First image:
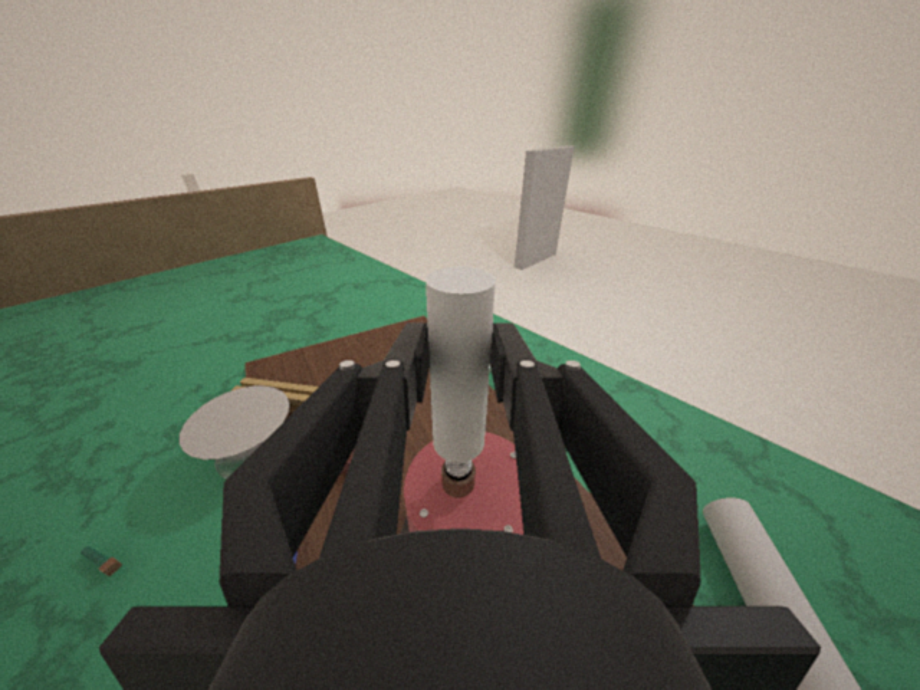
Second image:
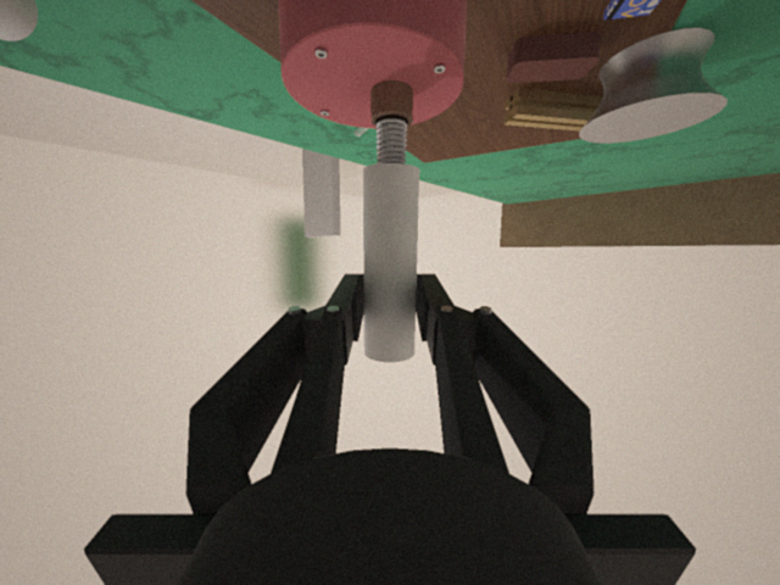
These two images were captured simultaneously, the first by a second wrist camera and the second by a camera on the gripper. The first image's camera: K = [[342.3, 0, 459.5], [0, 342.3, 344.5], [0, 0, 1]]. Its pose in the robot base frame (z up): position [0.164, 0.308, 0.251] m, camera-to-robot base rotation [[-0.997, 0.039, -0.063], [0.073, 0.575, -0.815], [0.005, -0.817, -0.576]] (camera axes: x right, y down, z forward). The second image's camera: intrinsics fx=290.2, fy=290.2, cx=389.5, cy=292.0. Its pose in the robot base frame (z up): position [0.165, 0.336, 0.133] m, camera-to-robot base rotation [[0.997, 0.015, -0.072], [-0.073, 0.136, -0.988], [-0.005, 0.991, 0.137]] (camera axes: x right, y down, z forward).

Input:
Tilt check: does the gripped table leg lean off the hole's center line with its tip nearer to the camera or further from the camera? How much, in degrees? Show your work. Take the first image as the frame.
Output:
If it were straight, the gripped table leg would be seen about 35° from end-on
It's seen about 37° from end-on
Its back end leans 37 - 35 = 2° further from the camera, so its tip points nearer to the camera
Final answer: 2 degrees nearer
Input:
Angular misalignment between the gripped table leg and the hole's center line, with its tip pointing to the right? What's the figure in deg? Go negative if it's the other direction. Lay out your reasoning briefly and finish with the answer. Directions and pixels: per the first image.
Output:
Tip at (458, 465)
50 mm back along its center line: (459, 405)
If it were straight, that would be at (458, 408)
The difference has a component of 0.5 px to the right
At about 1.87 px/mm, that's 0.5 / 1.87 = 0.3 mm
Its back end leans asin(0.3 / 50) = 0° that way
Final answer: 0
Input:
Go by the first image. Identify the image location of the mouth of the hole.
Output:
(458, 469)
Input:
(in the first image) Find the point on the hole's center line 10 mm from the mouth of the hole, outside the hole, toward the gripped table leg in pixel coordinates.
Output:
(458, 459)
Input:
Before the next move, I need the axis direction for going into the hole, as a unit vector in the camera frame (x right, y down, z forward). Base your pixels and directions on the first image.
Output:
[0.00, 0.82, 0.58]
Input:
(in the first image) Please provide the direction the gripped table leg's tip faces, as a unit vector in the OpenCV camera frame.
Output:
[-0.01, 0.84, 0.55]
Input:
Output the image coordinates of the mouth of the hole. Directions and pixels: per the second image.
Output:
(391, 122)
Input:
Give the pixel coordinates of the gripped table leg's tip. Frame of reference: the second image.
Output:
(391, 124)
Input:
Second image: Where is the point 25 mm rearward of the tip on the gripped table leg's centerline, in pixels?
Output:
(391, 176)
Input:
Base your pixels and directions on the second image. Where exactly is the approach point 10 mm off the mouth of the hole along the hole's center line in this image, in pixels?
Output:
(391, 143)
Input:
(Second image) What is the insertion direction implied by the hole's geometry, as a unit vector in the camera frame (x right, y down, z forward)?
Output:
[0.00, -0.99, -0.14]
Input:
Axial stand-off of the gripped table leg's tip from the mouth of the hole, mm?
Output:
0.4 mm
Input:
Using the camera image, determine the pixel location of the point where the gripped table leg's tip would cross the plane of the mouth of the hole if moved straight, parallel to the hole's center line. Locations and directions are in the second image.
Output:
(391, 123)
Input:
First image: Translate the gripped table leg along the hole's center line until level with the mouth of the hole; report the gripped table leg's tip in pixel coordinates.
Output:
(458, 466)
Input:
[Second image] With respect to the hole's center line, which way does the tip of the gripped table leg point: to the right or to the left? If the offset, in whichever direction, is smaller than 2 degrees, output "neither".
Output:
neither
